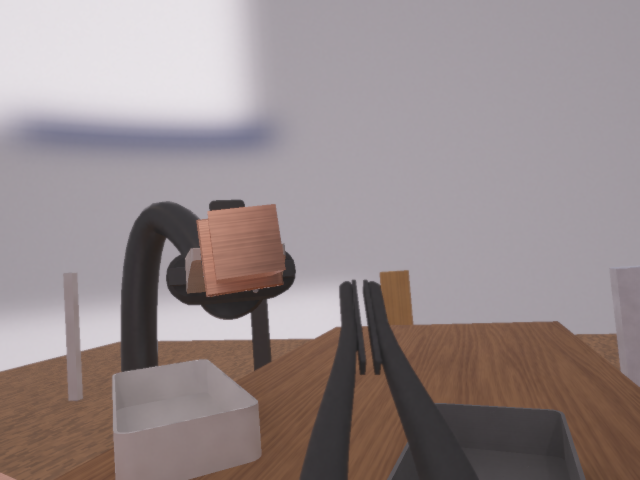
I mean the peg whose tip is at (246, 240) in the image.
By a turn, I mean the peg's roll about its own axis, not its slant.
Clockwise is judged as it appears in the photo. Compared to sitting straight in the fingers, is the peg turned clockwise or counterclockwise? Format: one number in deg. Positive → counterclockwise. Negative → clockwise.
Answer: 4
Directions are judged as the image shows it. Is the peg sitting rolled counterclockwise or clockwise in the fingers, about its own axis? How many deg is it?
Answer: 4° counterclockwise
